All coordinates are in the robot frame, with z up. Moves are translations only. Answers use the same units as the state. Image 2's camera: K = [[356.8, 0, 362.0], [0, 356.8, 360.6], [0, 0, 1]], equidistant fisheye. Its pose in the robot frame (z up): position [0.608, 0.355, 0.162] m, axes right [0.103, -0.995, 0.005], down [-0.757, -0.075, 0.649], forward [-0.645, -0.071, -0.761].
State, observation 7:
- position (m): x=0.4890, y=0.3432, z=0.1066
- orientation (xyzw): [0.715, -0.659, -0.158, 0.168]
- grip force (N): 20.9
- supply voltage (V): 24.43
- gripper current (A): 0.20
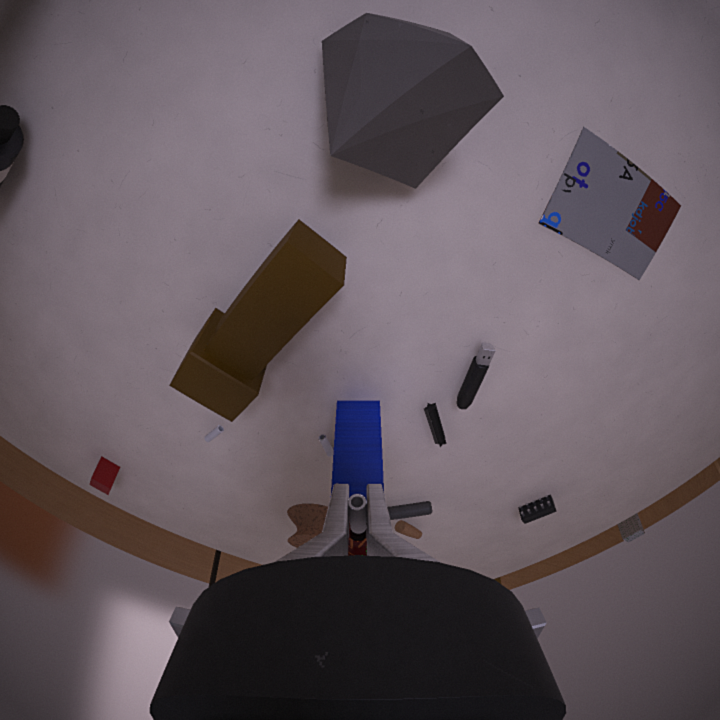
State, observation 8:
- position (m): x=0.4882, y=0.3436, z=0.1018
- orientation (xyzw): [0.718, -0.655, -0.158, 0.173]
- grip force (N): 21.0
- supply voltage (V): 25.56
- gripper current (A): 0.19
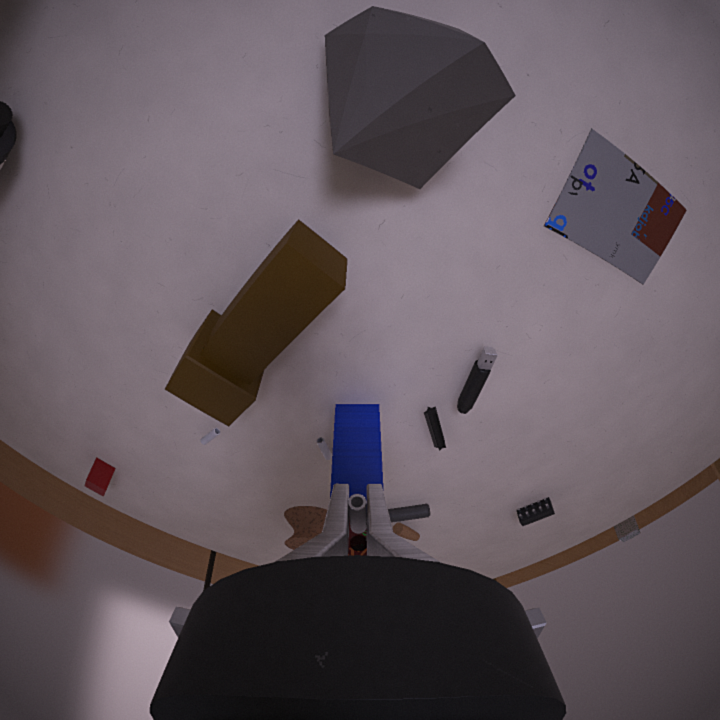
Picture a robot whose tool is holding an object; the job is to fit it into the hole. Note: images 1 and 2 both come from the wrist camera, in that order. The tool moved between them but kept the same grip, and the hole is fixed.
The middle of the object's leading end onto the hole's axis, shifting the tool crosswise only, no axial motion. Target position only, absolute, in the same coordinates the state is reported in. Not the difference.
x=0.4882, y=0.3435, z=0.1053

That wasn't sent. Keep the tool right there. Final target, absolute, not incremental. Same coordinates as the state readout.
x=0.4882, y=0.3436, z=0.1018
